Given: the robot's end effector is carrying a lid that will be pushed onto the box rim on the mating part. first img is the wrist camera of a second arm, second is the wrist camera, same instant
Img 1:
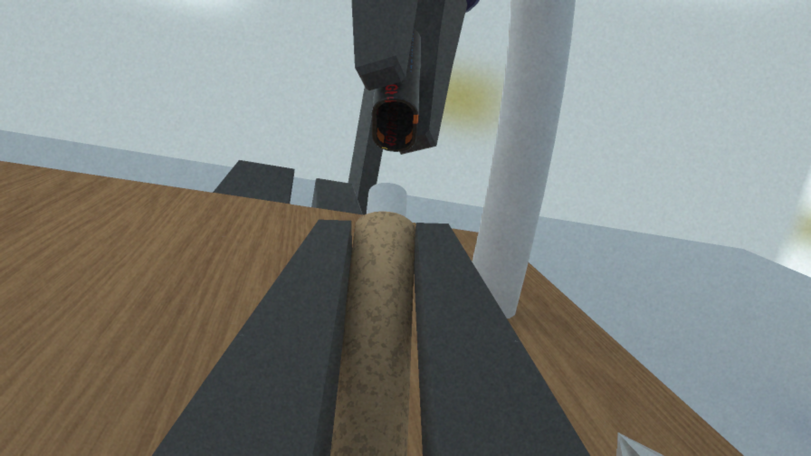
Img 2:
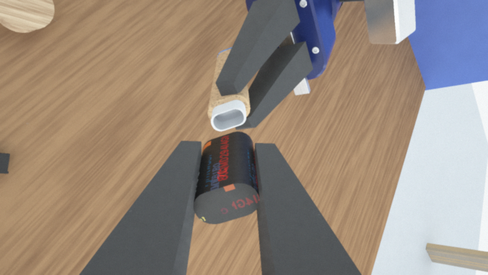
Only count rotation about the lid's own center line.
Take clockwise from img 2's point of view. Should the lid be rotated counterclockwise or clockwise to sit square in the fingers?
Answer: Clockwise

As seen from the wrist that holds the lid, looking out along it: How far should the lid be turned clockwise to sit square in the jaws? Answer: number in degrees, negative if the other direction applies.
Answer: +22

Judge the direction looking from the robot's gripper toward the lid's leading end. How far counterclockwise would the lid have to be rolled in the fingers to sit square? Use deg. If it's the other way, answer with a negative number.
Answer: -22

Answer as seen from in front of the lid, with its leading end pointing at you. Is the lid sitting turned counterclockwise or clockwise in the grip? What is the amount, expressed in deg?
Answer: Clockwise, 22 deg

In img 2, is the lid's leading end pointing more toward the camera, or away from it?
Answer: Away
